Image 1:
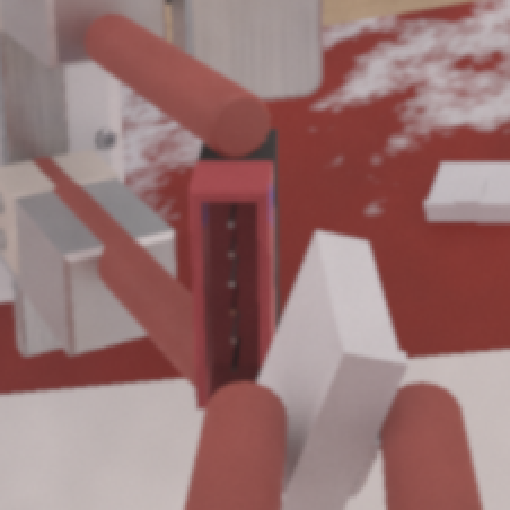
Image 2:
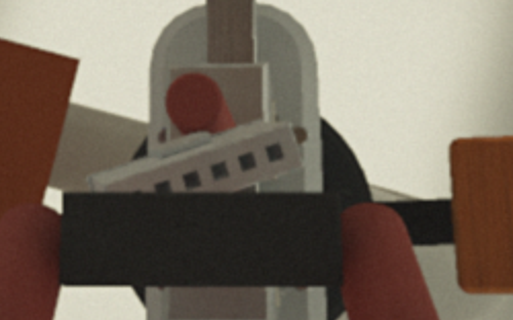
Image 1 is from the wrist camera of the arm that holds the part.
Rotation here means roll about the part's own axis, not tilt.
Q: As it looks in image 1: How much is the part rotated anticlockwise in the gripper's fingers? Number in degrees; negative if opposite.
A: -19
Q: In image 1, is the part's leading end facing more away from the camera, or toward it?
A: Away
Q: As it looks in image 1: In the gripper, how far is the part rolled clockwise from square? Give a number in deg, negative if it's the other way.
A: 19
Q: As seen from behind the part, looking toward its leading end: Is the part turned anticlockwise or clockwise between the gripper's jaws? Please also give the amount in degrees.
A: Clockwise, 19°
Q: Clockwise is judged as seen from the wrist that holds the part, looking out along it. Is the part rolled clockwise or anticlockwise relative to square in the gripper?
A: Clockwise
